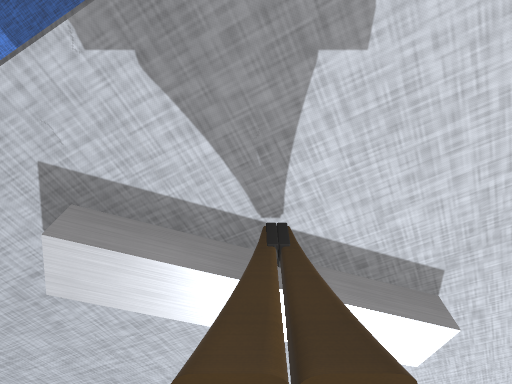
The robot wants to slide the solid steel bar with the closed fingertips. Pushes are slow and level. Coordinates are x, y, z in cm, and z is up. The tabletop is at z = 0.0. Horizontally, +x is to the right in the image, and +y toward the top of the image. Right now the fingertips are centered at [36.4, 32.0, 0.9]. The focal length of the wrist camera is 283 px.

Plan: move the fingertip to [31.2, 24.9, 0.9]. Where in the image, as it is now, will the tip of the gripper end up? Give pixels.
[188, 319]

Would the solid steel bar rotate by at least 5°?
Yes.

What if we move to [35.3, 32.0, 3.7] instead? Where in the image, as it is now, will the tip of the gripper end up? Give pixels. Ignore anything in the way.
[252, 277]
